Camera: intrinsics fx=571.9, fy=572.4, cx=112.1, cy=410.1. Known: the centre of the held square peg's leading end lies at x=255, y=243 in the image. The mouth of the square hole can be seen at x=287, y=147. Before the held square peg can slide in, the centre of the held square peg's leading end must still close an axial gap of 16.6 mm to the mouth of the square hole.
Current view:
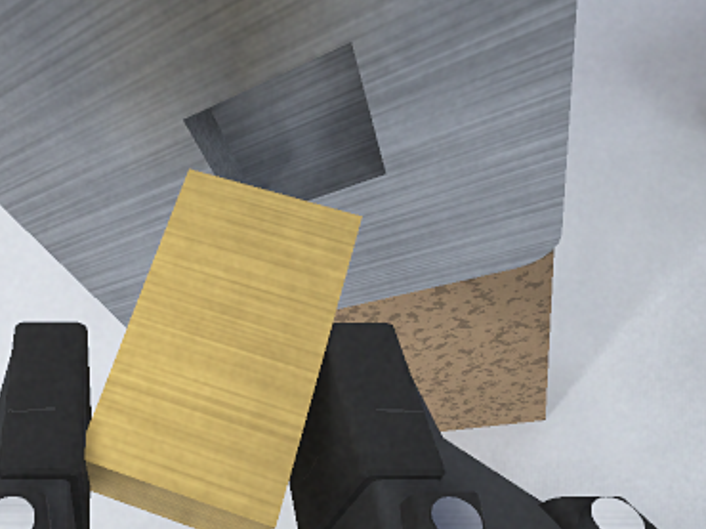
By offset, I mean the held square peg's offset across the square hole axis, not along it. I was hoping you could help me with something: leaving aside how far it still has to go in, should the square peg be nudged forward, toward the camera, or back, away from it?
forward
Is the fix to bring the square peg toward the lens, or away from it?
Toward the lens, 2.0 mm.
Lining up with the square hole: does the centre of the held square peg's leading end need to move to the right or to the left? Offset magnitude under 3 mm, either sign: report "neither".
right
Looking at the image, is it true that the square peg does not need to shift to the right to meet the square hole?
No
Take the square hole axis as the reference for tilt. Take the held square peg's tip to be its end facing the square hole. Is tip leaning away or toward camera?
toward
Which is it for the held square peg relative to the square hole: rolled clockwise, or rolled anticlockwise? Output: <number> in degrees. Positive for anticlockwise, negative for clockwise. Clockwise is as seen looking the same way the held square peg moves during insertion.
-32.7
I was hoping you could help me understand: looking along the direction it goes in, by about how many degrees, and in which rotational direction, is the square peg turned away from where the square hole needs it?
32.7° clockwise
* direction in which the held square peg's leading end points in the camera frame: [0.34, -0.90, 0.27]
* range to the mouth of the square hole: 10.2 cm
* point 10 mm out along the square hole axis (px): x=288, y=196
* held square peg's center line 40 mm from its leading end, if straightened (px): x=255, y=504
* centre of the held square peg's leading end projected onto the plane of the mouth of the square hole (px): x=255, y=162
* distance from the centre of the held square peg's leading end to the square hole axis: 0.52 cm
